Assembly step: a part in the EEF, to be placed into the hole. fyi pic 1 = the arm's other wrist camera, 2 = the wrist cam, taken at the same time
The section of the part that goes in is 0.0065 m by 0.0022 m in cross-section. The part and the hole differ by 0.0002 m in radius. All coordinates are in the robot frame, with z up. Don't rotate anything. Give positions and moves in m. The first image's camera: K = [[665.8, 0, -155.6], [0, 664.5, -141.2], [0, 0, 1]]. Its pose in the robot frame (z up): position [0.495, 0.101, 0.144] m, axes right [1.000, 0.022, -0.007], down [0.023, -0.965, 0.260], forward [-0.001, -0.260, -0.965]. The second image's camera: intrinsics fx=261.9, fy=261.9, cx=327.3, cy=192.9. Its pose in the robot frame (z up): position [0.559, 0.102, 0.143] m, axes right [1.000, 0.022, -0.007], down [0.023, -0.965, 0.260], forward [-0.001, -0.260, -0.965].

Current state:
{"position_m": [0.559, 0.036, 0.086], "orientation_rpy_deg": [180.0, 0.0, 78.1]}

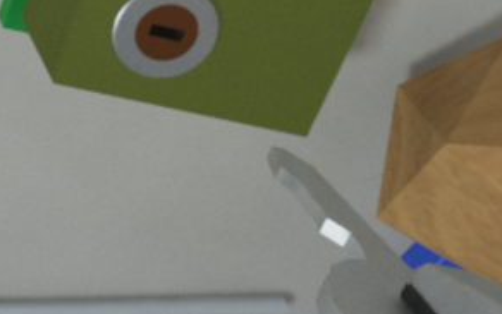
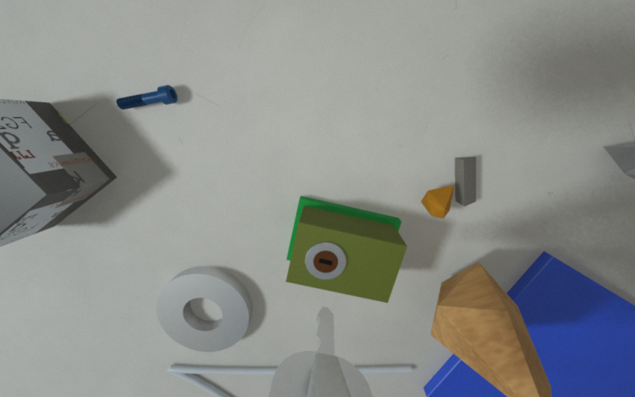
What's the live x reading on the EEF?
0.559
